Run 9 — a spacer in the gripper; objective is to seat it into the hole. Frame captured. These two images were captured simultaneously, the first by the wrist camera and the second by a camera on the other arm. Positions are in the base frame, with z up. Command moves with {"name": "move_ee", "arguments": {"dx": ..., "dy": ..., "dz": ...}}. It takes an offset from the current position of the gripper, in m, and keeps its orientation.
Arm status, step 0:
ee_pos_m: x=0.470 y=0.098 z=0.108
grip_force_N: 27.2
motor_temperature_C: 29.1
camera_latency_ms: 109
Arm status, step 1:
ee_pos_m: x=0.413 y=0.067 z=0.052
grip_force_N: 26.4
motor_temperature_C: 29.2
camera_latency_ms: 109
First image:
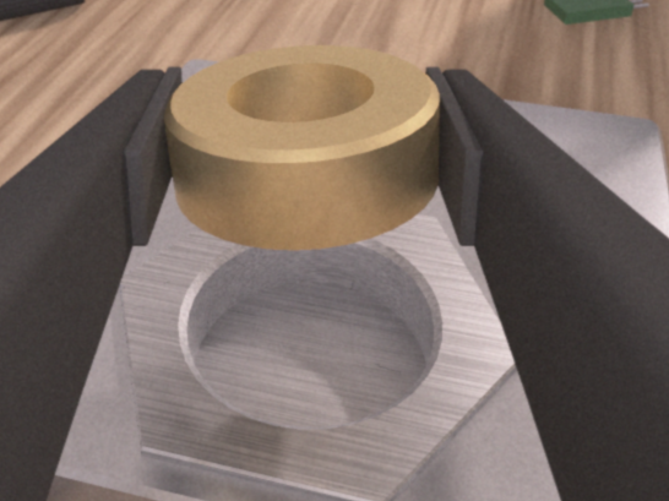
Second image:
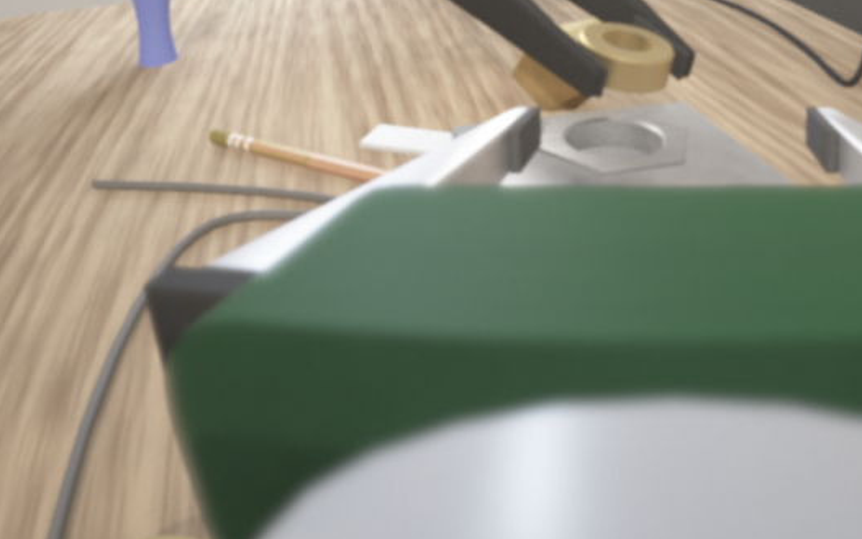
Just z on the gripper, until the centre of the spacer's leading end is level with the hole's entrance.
{"name": "move_ee", "arguments": {"dx": 0.000, "dy": 0.000, "dz": -0.029}}
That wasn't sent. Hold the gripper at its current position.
{"name": "move_ee", "arguments": {"dx": 0.000, "dy": 0.000, "dz": 0.000}}
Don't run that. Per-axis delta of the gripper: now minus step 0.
x=-0.057 y=-0.031 z=-0.056
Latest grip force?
26.4 N
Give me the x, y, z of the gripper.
x=0.413 y=0.067 z=0.052
